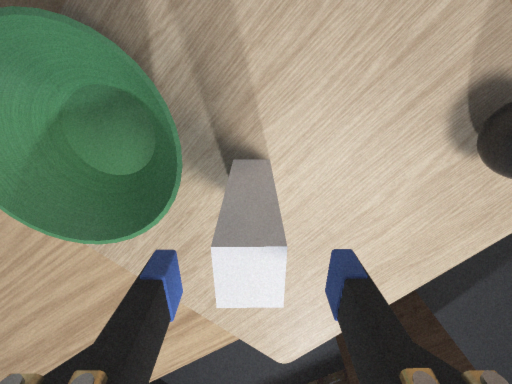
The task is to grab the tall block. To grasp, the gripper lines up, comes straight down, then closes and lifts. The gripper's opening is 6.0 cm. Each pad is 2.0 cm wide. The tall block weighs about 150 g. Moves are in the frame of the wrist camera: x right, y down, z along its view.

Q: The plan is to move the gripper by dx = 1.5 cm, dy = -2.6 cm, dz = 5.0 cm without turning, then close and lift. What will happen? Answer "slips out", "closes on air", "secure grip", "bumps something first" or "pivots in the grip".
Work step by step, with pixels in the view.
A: Open fingertips: (230, 201) and (327, 201)
Their height above the table: 8.5 cm
Way in: a finger hits the tall block at (220, 267).
Answer: bumps something first

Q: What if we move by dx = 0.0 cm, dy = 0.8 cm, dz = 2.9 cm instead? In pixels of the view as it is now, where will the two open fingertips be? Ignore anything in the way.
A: (197, 268) and (311, 267)

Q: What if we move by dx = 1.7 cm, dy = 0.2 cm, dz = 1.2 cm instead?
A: (225, 267) and (356, 267)

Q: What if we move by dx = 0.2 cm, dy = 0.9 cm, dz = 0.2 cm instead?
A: (185, 290) and (329, 290)

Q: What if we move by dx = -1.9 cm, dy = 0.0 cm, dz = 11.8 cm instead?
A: (200, 228) and (267, 227)
